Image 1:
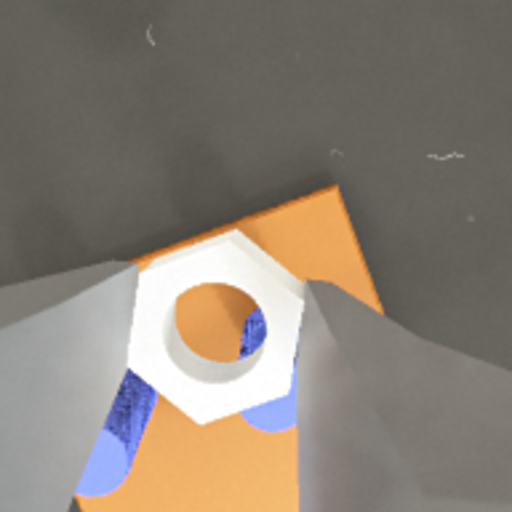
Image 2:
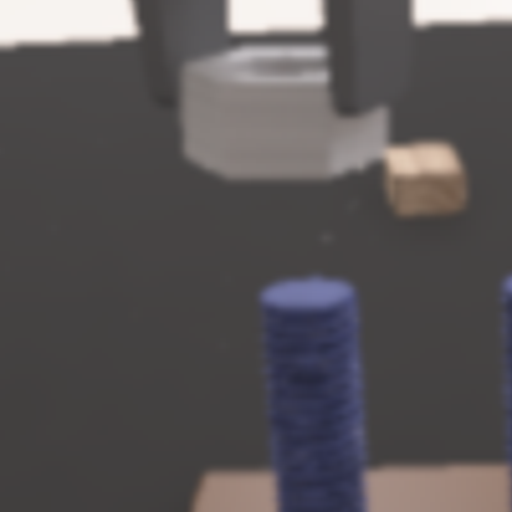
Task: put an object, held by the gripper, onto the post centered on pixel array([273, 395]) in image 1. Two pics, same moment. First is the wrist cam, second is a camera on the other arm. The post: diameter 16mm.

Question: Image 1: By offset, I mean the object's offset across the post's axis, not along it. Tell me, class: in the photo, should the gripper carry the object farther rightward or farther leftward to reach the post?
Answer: It should carry it farther rightward.
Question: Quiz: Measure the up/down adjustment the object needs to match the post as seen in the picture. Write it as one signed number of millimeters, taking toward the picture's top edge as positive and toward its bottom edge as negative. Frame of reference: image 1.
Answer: -22.8 mm
